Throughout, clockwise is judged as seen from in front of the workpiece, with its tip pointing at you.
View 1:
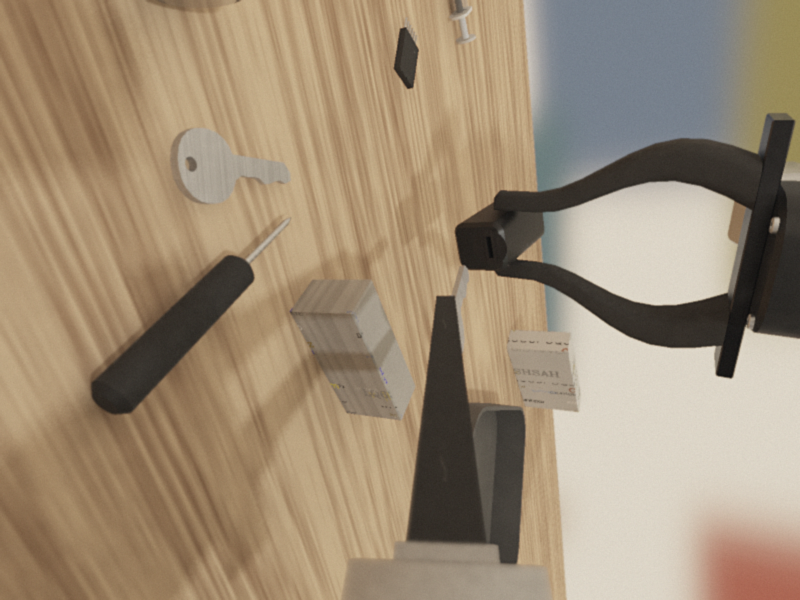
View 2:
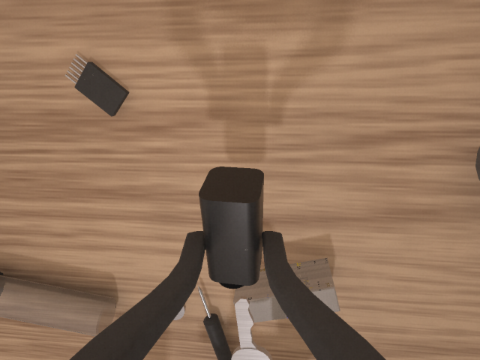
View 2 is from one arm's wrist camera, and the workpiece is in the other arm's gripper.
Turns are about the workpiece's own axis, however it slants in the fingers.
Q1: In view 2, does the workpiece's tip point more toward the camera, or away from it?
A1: Toward

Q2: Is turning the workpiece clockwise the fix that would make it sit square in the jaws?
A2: No
